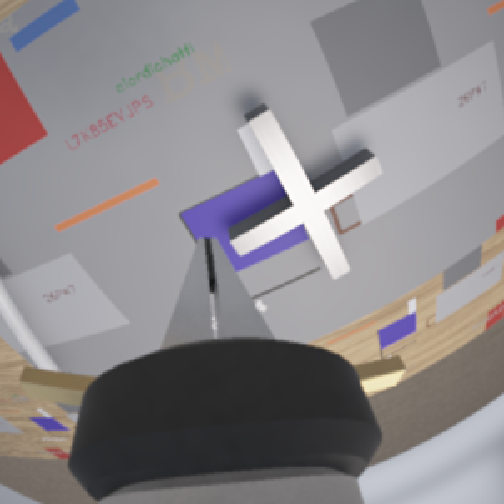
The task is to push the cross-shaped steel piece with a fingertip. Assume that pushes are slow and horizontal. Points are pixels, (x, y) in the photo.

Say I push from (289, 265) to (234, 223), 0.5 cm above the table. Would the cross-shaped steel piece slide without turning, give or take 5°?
No.
